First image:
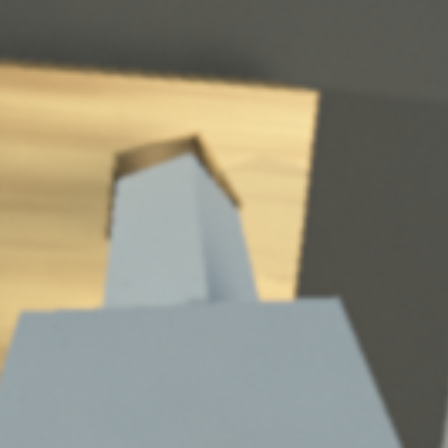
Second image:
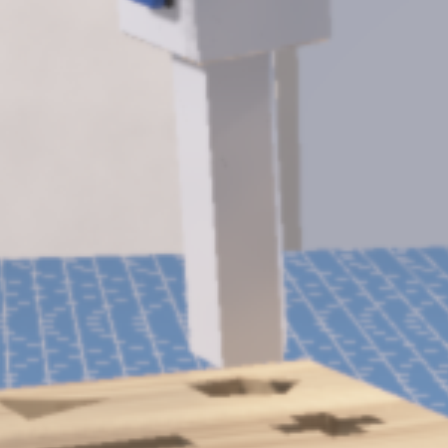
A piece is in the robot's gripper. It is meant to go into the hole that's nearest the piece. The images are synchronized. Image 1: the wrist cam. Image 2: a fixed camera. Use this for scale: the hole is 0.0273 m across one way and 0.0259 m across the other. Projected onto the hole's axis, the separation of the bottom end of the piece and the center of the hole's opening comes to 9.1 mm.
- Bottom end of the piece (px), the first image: [172, 214]
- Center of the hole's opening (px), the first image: [170, 201]
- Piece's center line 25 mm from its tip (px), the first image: [175, 263]
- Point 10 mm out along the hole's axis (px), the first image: [176, 210]
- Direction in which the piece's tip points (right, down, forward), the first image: [0.05, -0.31, 0.95]
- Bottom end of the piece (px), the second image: [242, 350]
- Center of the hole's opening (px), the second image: [244, 385]
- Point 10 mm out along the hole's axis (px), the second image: [243, 346]
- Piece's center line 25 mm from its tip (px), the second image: [237, 255]
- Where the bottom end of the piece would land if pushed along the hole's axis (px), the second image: [243, 386]
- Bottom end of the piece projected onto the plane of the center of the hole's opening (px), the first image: [166, 205]
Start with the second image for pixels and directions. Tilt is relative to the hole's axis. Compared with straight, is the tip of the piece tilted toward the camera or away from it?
The tip is tilted 11° away from the camera.
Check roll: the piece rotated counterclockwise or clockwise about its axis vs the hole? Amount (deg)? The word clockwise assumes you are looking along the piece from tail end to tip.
9° counterclockwise
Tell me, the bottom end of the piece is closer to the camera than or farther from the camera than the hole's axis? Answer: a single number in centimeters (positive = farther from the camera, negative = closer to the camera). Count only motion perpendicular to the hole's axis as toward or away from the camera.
-0.11
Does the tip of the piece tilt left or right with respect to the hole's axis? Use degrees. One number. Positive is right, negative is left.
2
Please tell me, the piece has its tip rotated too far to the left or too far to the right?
Too far to the right.
